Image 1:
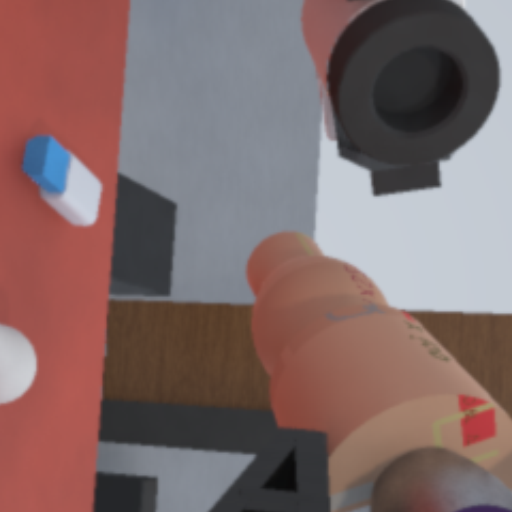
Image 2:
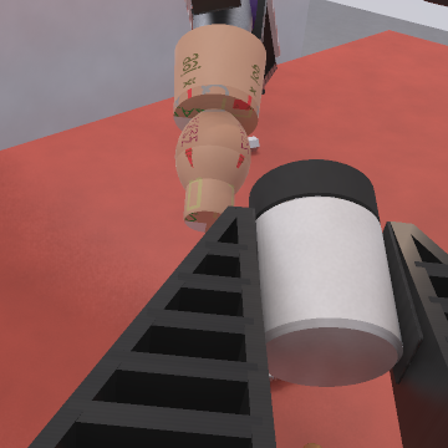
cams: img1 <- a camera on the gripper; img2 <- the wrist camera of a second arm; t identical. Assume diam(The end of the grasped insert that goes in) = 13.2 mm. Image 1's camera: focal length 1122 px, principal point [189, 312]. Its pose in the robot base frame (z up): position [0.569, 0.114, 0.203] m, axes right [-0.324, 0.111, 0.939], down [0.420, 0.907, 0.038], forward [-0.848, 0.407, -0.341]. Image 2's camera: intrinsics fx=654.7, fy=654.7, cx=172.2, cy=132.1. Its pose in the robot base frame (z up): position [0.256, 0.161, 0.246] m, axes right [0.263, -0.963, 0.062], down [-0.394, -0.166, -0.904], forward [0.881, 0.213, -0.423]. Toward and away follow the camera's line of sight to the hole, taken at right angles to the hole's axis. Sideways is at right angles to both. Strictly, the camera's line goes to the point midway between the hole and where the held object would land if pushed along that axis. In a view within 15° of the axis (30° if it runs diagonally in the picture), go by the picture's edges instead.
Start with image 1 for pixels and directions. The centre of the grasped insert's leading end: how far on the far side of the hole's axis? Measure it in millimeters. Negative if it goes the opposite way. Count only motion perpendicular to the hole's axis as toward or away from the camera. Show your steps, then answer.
Image 1: leading end at [282, 264], hole at [418, 92]
Image 2: leading end at [208, 222], hole at [310, 198]
Let g be the gap along the axis, d the offset away from image 1's camera, and s the offset to the right in image 1
s ≈ -31.2 mm
In image 1 it looks 12.6 mm out along the axis: 0.49 g + 0.86 d + 0.15 s = 12.6
In image 2 it looks -4.3 mm out along the axis: 0.8 g + 0.28 d + 0.54 s = -4.3
Solving: g = 10.8 mm, d = 13.9 mm
Answer: +13.9

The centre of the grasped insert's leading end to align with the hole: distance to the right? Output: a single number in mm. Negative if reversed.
+31.2

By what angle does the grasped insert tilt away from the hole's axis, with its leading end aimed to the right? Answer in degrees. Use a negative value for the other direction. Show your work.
Leading end at [282, 264]
50 mm back along its center line: [396, 449]
If it were straight, that would be at [339, 470]
The difference has a component of 60.1 px to the right
At about 7.62 px/mm, that's 60.1 / 7.62 = 7.9 mm
Its rear end leans asin(7.9 / 50) = 9° that way, so its leading end points to the left
Answer: -9
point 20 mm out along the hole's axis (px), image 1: [452, 148]
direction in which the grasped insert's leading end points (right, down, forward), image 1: [-0.23, -0.52, 0.82]
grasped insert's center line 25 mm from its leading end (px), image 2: [213, 143]
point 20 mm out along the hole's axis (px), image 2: [304, 132]
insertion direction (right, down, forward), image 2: [-0.07, 0.73, -0.68]
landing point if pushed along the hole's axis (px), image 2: [206, 257]
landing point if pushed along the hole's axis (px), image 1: [273, 231]
